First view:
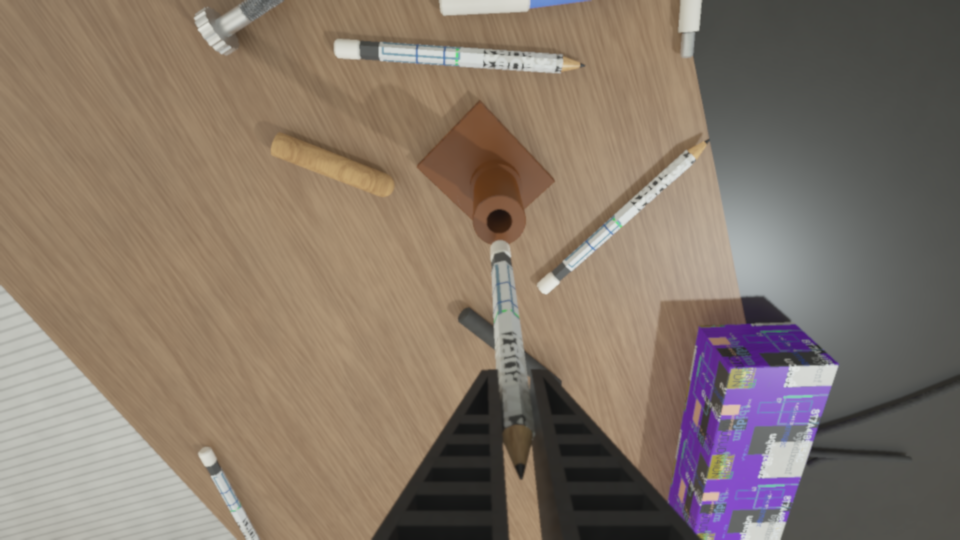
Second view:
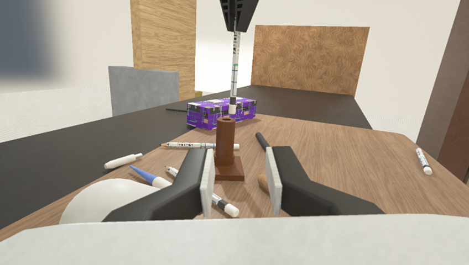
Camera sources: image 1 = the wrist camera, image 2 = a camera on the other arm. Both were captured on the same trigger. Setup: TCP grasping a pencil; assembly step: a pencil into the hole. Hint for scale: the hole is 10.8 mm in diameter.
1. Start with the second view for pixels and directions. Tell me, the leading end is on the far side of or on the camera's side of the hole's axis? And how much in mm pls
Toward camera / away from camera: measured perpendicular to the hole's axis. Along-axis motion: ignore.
far side, 7.5 mm
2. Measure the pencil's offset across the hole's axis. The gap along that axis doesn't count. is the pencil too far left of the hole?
no
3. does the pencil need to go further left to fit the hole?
yes
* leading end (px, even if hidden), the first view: (499, 248)
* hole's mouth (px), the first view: (499, 221)
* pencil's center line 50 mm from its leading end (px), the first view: (505, 310)
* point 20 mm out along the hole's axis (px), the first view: (501, 239)
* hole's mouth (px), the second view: (226, 119)
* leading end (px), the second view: (231, 113)
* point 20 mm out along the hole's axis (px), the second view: (227, 102)
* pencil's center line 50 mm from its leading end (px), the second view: (234, 70)
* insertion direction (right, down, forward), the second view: [-0.07, 0.95, 0.30]
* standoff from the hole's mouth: 5.5 mm
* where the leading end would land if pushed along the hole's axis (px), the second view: (231, 118)
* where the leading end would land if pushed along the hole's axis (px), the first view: (499, 243)
